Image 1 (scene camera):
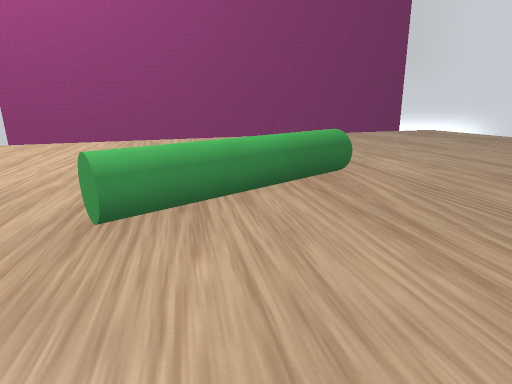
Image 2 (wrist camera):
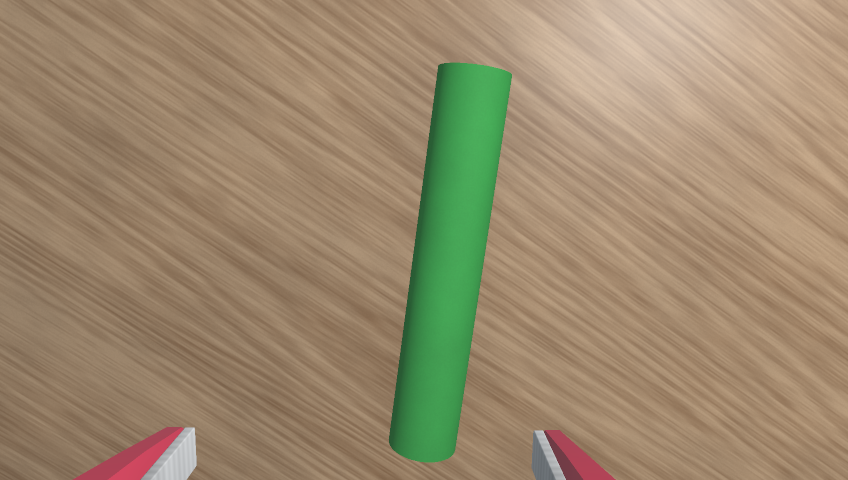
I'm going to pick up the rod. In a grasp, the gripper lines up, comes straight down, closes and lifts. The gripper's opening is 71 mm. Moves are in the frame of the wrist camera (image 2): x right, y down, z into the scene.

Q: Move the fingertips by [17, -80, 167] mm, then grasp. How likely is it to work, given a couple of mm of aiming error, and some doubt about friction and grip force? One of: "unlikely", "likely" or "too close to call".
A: likely

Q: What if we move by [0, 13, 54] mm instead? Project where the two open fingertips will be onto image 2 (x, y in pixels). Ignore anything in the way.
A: [269, 421] and [497, 423]

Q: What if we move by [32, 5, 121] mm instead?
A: [386, 351] and [548, 352]
